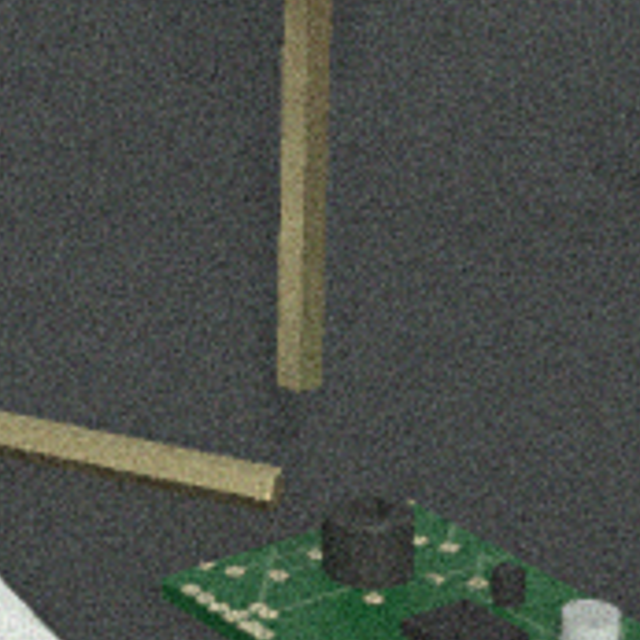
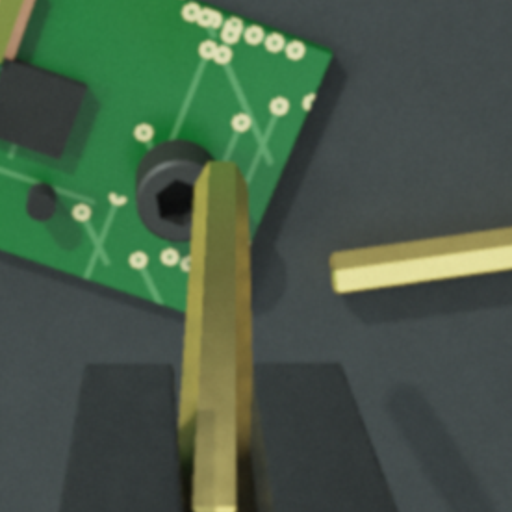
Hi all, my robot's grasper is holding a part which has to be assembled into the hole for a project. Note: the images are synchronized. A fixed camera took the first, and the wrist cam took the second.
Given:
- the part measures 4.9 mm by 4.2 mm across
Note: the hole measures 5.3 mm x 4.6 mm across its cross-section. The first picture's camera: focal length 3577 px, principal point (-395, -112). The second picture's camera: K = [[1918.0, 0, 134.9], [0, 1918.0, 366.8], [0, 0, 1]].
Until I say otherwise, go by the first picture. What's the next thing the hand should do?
Tilt the part's back end 5.5° to the far side, pivoting on its tip. Turn it 20.6° clockwise, as seen from its back end. Shift the part 7 mm right and 5 mm to the far side. Then slide it straight in.
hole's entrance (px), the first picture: (368, 507)
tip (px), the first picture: (299, 381)
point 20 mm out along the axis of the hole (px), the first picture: (371, 323)
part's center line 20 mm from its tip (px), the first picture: (303, 198)
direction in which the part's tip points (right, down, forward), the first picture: [0.05, 0.93, 0.36]
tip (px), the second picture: (221, 182)
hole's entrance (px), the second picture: (179, 203)
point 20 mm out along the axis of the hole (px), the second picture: (186, 280)
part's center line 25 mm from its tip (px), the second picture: (219, 267)
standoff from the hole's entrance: 16 mm
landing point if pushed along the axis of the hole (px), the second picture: (213, 128)
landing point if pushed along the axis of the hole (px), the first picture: (298, 527)
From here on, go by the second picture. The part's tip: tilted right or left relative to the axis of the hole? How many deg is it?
2.8° right
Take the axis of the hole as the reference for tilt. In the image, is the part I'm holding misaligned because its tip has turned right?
Yes
